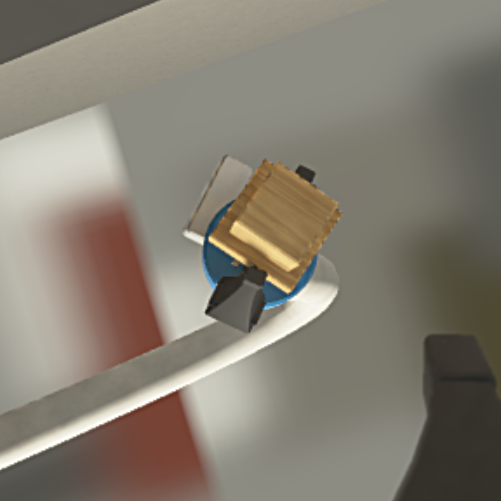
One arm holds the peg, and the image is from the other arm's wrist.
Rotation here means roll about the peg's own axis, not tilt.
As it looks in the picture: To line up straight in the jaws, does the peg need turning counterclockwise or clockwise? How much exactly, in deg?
8.7° counterclockwise

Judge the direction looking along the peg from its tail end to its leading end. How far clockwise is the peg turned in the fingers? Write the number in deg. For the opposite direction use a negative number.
-8.7

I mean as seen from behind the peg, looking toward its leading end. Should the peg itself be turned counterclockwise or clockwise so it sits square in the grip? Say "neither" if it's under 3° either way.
Clockwise
